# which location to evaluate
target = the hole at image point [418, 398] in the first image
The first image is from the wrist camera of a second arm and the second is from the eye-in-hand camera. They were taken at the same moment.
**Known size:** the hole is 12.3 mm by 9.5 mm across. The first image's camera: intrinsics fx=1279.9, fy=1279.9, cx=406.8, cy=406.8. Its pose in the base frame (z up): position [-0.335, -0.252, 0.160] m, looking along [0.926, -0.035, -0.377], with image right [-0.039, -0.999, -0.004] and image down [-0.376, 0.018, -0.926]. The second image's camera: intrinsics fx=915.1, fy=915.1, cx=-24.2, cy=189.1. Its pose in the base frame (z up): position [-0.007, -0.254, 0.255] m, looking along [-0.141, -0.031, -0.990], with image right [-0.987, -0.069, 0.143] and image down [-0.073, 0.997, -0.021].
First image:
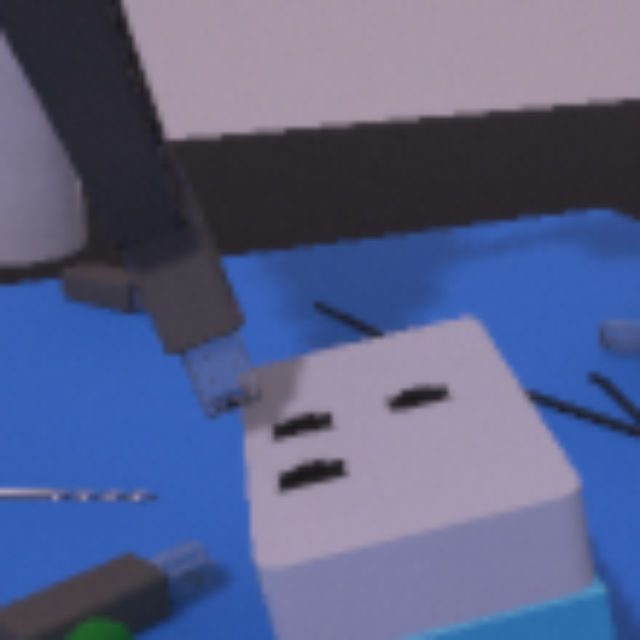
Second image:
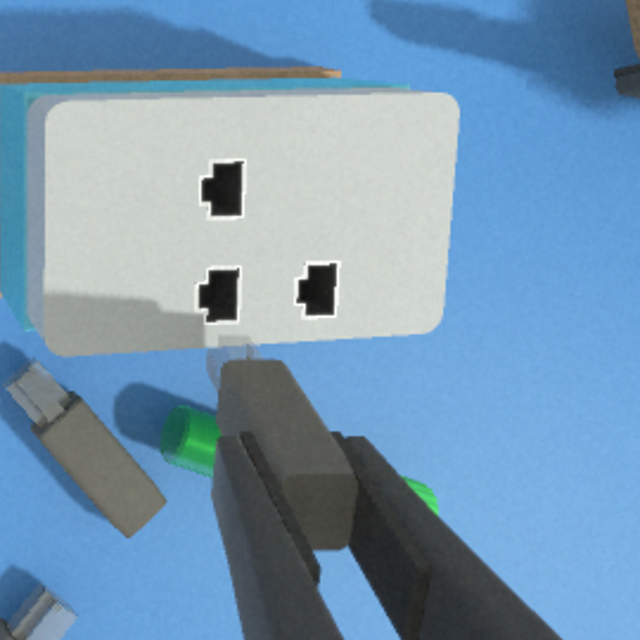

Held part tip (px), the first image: (235, 405)
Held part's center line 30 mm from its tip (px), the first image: (177, 267)
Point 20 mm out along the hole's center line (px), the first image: (399, 308)
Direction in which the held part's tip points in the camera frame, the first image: [0.35, 0.90, 0.26]
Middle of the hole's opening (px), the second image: (226, 189)
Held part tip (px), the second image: (231, 358)
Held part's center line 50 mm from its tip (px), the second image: (309, 501)
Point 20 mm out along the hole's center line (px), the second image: (268, 206)
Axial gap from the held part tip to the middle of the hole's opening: 7.6 mm
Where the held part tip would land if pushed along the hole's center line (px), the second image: (217, 346)
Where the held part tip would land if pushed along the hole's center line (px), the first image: (244, 439)

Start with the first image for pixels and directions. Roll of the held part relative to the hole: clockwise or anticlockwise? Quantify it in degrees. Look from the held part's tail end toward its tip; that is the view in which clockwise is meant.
0°

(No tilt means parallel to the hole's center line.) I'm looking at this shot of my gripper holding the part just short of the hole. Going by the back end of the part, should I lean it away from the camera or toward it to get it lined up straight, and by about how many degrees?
Toward the camera, 9°

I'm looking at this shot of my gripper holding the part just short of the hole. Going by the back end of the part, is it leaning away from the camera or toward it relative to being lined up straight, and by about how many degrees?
Away from the camera, 9°

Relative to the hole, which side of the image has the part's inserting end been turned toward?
Right

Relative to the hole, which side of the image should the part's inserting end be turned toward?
Left

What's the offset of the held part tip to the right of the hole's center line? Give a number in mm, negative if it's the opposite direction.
-36.5

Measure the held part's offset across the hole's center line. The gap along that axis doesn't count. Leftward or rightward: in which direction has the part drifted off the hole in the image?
Leftward
